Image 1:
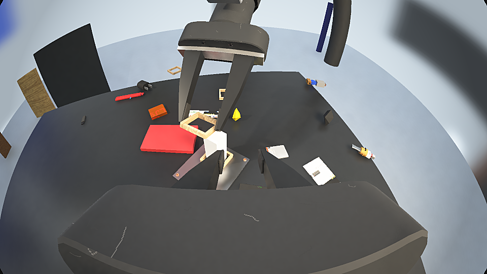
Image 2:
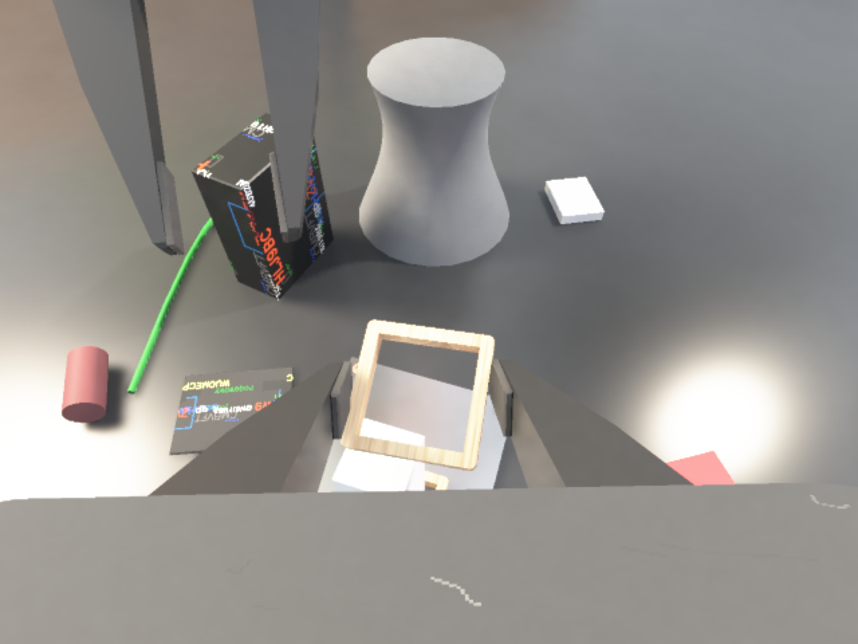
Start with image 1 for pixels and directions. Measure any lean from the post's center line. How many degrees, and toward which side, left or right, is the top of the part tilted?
12 degrees, right

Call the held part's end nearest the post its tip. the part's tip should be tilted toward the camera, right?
no

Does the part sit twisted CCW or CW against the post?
It sits twisted 7° CCW.

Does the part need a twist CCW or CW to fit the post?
It needs a 7° twist CW.

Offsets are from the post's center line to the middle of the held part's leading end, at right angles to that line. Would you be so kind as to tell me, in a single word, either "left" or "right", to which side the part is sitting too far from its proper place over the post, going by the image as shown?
left

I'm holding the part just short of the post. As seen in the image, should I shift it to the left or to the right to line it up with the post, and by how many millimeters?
To the right, 15 mm

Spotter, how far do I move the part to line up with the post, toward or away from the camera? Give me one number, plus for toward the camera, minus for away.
-3 mm

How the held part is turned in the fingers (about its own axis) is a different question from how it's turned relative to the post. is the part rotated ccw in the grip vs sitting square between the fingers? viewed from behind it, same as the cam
no

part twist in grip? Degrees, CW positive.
+12°
